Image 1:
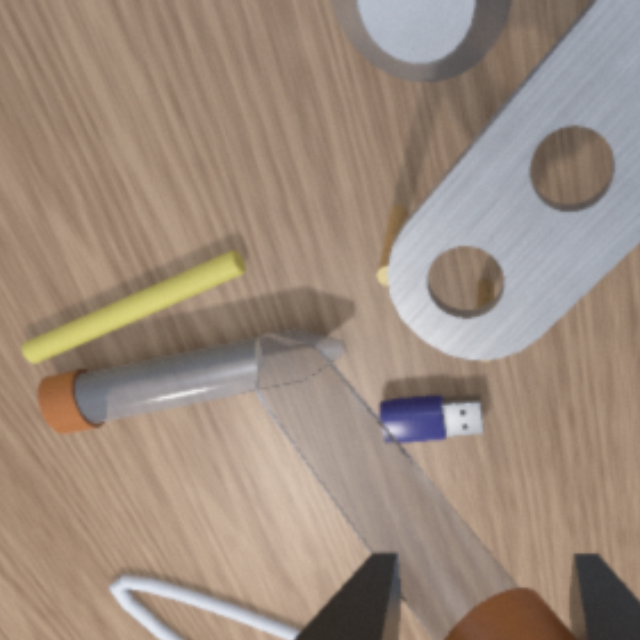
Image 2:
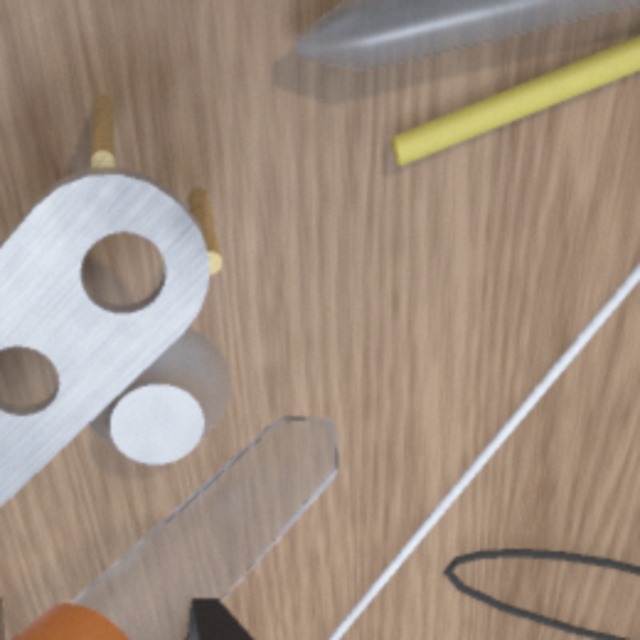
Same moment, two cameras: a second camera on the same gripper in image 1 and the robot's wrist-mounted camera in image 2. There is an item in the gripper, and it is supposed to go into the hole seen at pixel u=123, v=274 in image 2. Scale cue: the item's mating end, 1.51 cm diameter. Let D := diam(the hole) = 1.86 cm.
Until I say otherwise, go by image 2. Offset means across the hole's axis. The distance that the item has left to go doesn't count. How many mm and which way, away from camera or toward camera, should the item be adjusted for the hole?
18.2 mm toward the camera.
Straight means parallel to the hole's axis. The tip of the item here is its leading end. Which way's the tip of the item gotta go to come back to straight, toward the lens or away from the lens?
Toward
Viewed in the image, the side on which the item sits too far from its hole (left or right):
Right
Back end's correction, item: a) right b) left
a
